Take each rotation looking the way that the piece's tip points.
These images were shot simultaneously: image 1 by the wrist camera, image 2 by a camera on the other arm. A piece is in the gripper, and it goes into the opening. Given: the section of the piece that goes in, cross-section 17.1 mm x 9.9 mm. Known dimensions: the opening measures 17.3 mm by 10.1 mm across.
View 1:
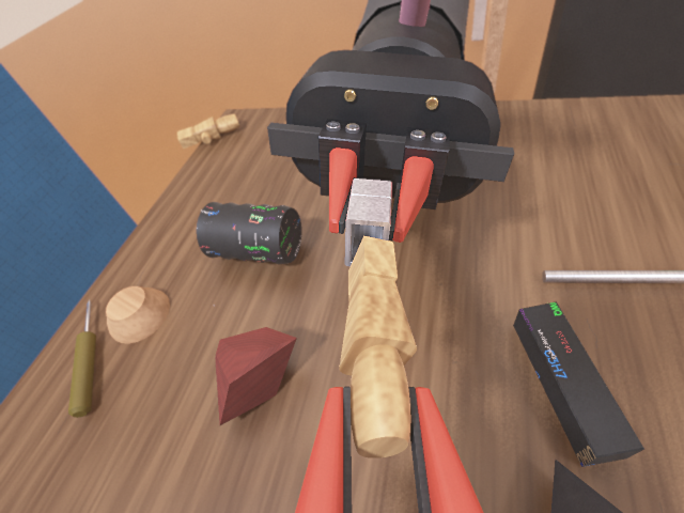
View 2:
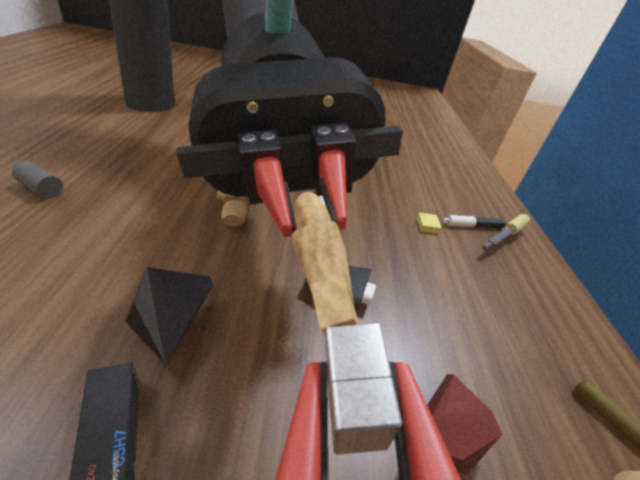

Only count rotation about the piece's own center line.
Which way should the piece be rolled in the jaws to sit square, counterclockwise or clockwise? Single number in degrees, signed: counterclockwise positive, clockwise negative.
15
